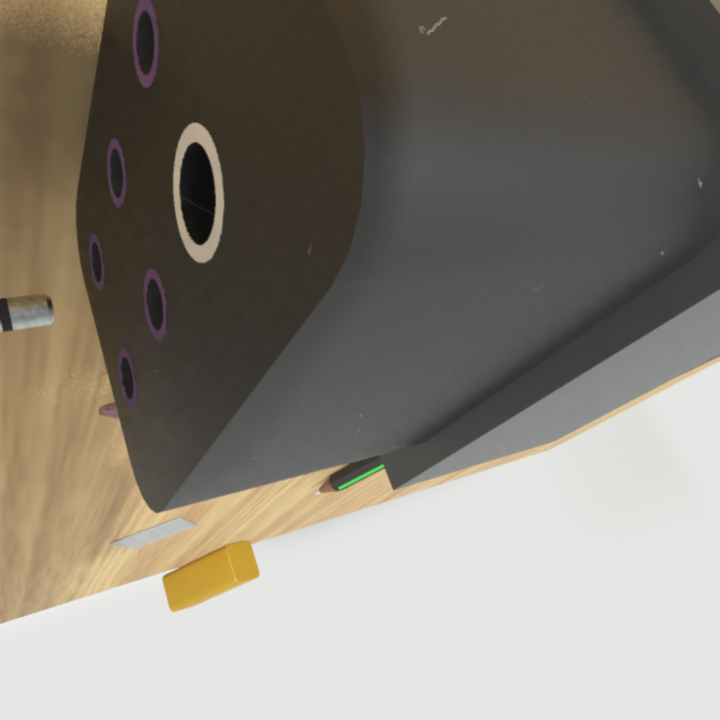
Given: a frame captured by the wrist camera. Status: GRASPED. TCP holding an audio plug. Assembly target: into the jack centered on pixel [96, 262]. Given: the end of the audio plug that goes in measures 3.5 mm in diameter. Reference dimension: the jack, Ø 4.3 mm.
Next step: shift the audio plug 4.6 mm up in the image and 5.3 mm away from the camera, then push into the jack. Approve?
No. That move goes the wrong way. Tilt the audio plug's back end 4° up in the image and 5° towards the camera, pivoting on its tip. Shift the audio plug 4.6 mm up in the image and 5.3 mm towards the camera. Then push it straight in.
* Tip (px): (52, 308)
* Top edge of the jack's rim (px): (94, 241)
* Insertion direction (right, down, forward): [0.82, -0.13, 0.55]
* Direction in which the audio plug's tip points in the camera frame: [0.86, -0.18, 0.47]
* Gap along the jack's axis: 4.0 mm
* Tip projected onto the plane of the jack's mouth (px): (91, 305)
